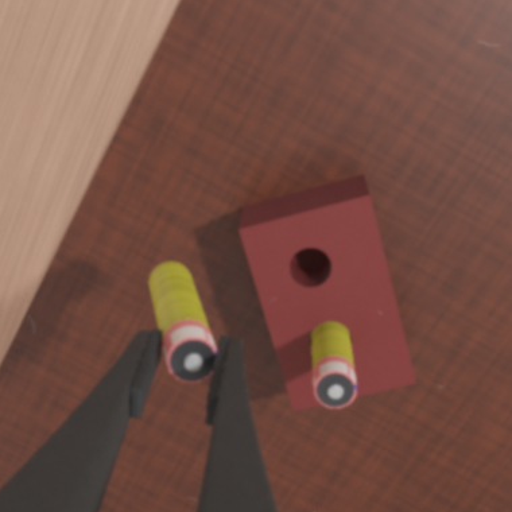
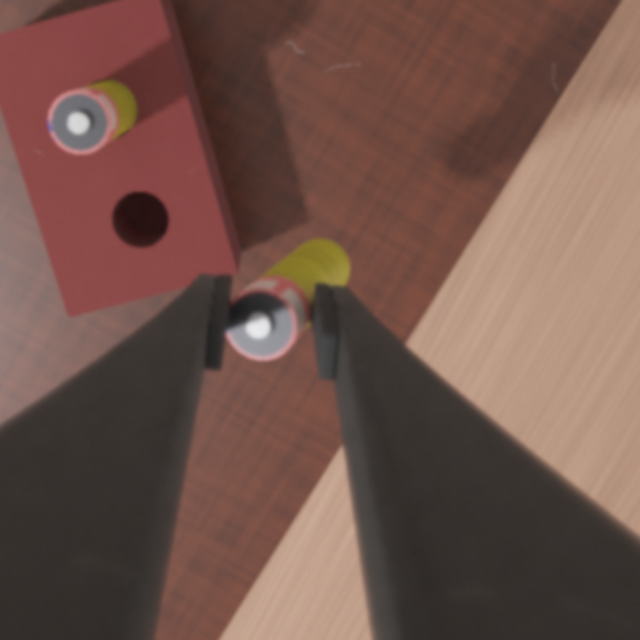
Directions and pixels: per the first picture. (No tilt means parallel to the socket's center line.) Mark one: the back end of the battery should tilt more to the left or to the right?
left
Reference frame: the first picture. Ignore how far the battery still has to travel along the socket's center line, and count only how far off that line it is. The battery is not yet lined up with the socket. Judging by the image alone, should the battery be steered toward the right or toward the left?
Toward the right
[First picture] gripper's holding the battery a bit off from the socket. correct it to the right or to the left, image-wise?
to the right
